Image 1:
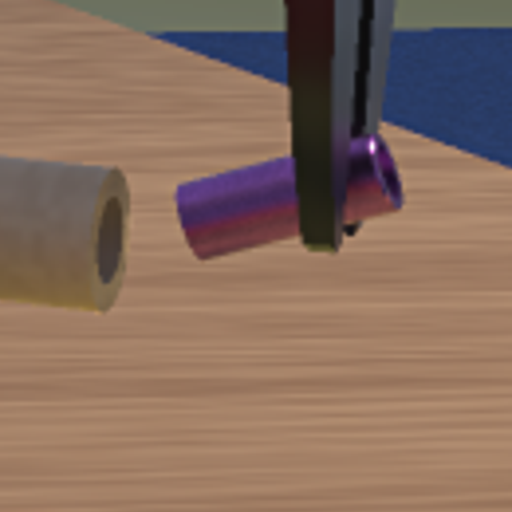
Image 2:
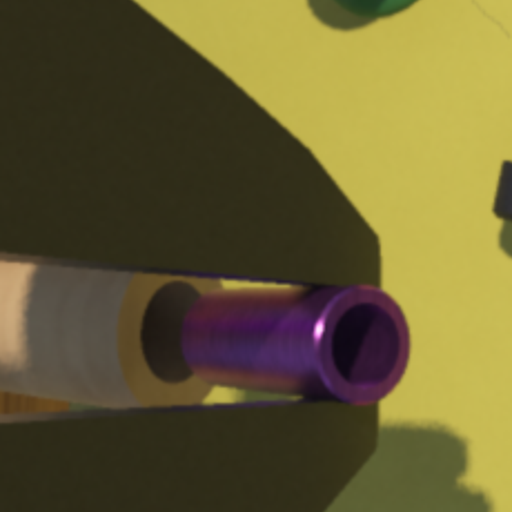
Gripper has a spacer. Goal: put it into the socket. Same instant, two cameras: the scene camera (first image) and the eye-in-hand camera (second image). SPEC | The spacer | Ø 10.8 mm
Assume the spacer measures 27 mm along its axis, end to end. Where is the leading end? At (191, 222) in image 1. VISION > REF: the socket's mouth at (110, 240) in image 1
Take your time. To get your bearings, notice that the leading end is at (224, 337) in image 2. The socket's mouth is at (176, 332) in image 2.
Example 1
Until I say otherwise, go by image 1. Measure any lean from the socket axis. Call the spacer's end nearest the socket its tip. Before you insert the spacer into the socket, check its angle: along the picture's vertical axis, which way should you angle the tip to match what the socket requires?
Up
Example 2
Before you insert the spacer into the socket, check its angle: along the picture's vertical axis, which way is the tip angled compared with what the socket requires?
Down
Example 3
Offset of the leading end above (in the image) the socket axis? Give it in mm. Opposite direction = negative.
3.7
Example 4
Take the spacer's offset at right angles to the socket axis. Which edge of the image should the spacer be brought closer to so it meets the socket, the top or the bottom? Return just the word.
bottom
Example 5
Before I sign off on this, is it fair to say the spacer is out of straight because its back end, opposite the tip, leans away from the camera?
No
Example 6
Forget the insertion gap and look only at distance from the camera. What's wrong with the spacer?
Too close to the camera.
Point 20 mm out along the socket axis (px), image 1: (258, 257)
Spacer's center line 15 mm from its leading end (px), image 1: (300, 194)
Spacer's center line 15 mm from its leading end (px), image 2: (296, 341)
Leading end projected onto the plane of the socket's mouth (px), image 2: (154, 331)
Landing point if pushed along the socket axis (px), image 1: (111, 213)
